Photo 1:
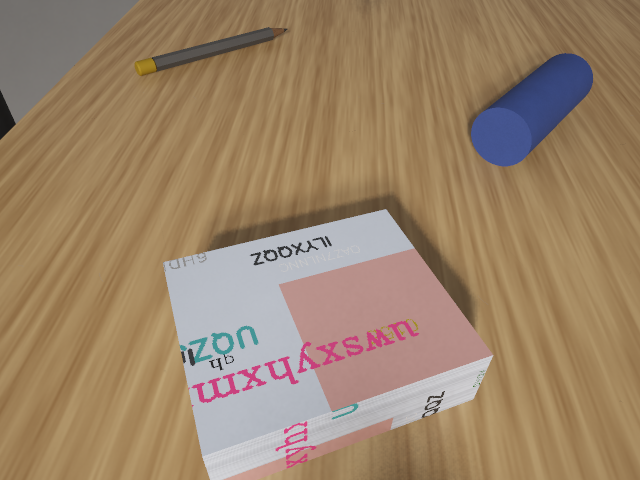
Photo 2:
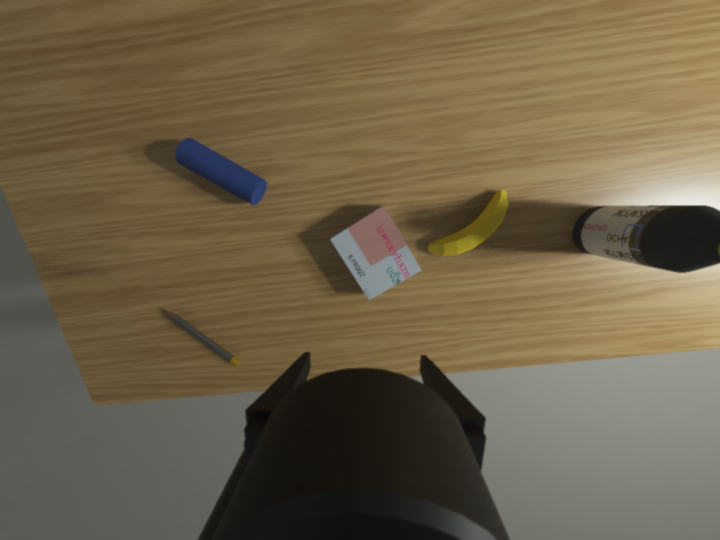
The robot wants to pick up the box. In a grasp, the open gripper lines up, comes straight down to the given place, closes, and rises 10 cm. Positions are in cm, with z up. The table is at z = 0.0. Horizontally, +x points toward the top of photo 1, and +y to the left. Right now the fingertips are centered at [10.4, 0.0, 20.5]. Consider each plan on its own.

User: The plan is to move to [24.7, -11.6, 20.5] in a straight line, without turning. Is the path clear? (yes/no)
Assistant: yes

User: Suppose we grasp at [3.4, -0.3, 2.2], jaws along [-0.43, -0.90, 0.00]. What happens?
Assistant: A finger catches its edge, and pushes it aside.

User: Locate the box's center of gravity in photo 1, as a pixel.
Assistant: [314, 329]

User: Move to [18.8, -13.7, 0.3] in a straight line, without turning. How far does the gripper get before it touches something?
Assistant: About 22.5 cm
